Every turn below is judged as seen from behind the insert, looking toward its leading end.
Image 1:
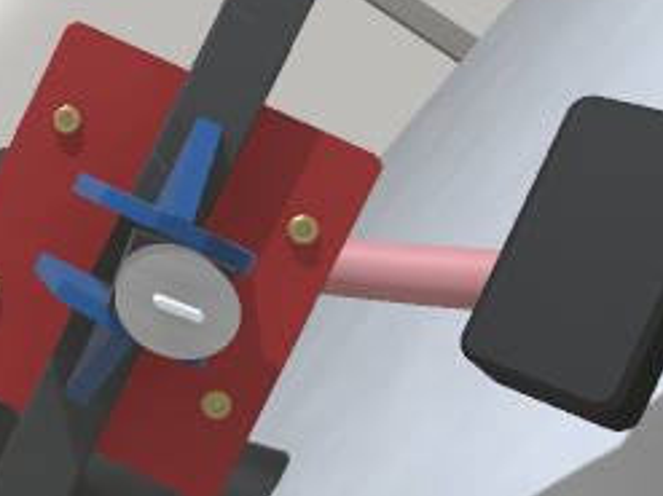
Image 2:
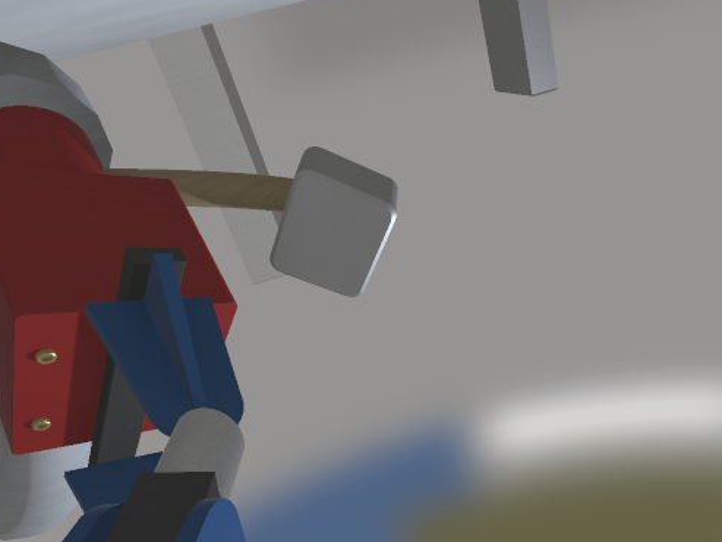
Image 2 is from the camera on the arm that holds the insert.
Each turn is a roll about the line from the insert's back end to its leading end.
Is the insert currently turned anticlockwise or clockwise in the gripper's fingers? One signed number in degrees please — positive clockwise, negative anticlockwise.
5
